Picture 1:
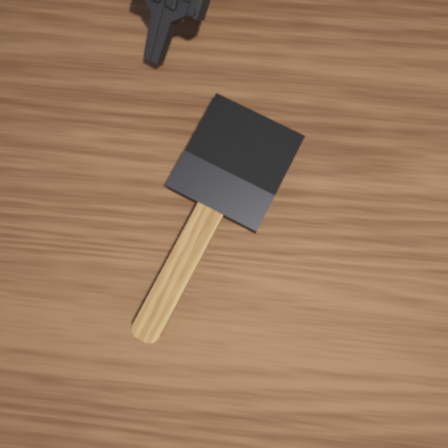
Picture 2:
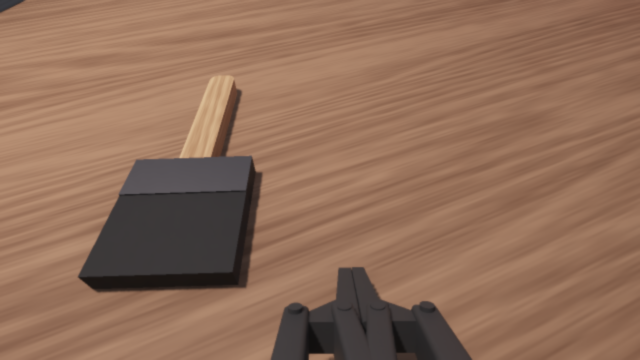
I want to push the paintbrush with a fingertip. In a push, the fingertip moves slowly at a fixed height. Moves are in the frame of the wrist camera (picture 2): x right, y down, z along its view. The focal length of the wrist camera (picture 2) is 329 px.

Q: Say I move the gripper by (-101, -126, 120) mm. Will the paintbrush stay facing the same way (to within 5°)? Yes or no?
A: No

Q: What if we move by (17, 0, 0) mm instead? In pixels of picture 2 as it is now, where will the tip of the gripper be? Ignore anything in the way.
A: (390, 278)

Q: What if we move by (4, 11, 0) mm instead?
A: (361, 304)

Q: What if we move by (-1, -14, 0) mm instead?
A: (349, 245)
